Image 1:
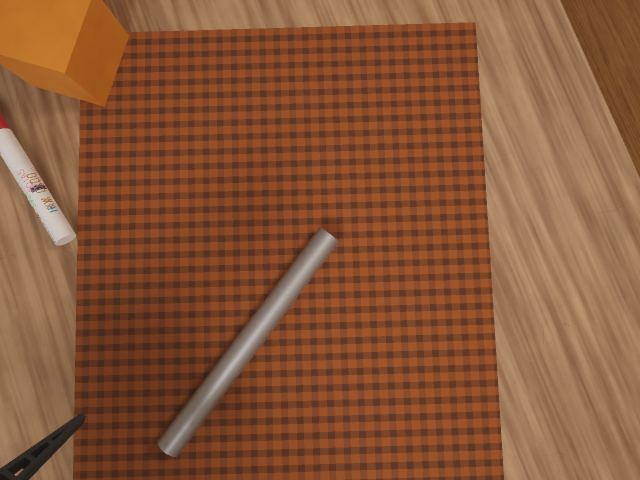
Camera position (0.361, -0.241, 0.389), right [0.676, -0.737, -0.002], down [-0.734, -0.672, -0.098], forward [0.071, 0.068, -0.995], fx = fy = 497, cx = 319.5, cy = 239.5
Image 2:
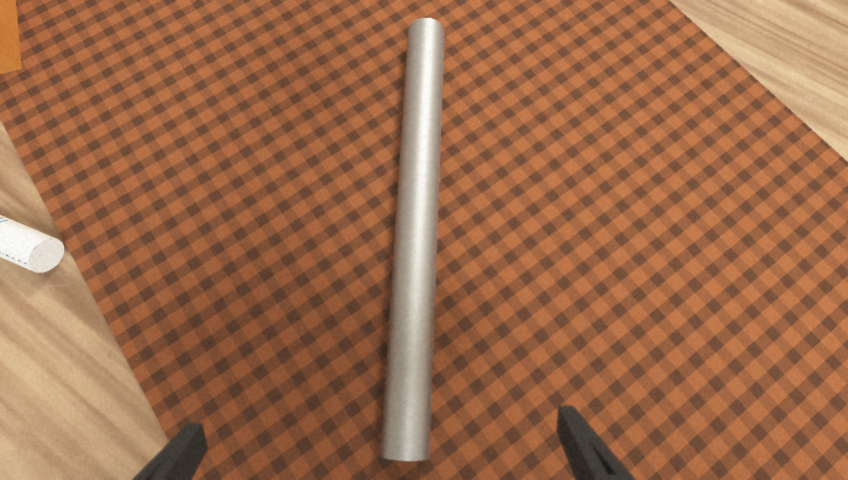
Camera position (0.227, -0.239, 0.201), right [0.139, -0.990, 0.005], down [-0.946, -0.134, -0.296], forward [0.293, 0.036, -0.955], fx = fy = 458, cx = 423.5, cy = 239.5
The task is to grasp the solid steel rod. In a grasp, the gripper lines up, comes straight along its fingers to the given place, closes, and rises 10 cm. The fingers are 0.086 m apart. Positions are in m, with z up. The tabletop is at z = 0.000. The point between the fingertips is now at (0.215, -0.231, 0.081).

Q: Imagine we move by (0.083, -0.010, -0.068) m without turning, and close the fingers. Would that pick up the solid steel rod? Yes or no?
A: Yes

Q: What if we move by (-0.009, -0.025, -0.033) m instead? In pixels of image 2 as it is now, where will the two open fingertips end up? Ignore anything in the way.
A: (325, 466) and (606, 452)

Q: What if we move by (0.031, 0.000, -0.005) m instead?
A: (246, 313) and (560, 299)

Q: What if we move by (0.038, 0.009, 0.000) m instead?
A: (212, 280) and (531, 266)

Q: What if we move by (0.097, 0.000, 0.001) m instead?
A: (293, 92) and (575, 82)
